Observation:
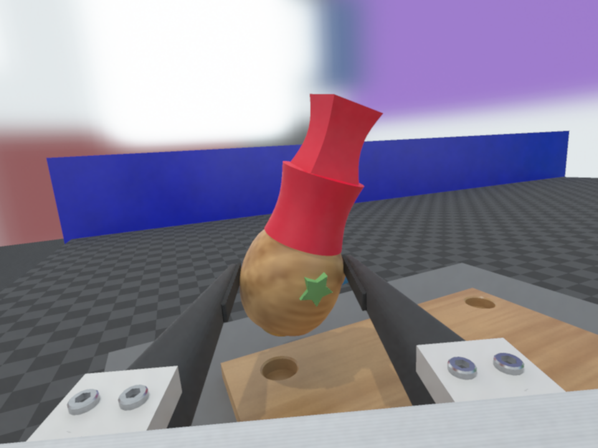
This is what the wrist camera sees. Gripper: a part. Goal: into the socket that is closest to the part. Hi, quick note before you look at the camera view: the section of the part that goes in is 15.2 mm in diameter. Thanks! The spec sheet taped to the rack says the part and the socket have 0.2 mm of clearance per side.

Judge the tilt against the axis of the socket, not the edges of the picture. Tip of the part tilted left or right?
Left
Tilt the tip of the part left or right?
Right
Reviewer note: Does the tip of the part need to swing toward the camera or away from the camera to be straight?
The tip needs to swing 6° toward the camera.
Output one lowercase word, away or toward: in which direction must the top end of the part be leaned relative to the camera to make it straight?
away
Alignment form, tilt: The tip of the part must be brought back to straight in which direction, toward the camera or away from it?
The tip must be brought back 6° toward the camera.
